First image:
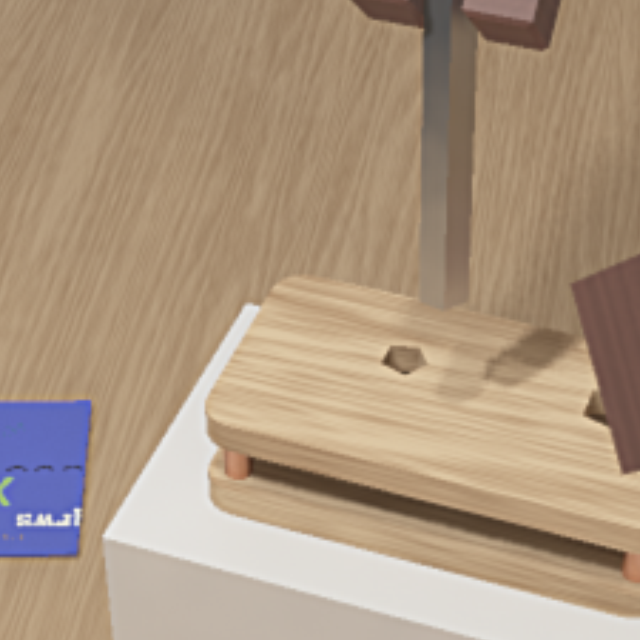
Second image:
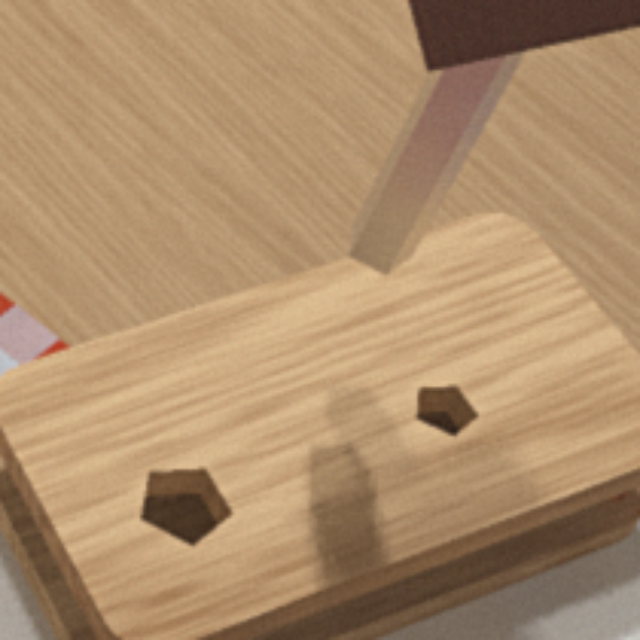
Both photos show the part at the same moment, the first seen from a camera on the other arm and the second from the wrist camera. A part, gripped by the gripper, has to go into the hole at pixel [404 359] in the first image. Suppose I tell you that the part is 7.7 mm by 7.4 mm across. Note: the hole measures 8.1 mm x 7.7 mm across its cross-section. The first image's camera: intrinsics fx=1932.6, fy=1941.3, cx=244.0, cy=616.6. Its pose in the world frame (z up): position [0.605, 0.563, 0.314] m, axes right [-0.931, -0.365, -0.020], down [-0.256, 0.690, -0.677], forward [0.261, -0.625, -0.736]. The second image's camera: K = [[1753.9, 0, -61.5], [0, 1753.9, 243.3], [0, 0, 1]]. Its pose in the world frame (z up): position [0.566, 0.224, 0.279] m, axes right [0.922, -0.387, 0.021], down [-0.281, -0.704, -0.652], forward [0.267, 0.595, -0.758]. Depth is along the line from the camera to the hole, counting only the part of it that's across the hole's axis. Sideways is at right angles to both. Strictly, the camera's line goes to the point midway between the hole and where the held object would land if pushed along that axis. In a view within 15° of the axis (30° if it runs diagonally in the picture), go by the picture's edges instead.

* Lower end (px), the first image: [443, 297]
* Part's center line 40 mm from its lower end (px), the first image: [449, 56]
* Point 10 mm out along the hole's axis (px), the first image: [407, 312]
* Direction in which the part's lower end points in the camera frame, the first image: [0.05, 0.75, 0.65]
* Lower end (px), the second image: [378, 248]
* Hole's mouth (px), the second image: [445, 408]
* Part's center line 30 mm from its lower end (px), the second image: [469, 75]
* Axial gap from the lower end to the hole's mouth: 23.4 mm
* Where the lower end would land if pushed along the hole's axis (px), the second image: [339, 367]
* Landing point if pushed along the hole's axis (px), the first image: [435, 409]
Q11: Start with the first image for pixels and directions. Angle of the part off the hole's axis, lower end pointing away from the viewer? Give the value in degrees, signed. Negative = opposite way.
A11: -6.2
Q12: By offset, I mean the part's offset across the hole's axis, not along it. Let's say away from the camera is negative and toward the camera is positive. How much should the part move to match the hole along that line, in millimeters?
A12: -12.6 mm
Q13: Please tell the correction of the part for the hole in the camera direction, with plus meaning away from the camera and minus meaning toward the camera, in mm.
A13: +12.6 mm
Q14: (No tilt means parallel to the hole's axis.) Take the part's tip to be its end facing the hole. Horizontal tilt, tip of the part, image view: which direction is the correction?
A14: Left
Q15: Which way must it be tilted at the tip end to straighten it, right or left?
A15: left
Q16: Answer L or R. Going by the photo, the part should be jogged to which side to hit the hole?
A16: L
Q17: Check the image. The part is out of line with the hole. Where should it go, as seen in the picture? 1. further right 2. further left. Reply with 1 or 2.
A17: 2
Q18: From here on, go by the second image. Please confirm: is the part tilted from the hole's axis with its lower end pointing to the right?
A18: No
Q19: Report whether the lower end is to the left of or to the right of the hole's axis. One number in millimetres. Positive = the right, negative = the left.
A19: -13.8
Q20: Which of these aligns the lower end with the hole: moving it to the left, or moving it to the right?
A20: Right
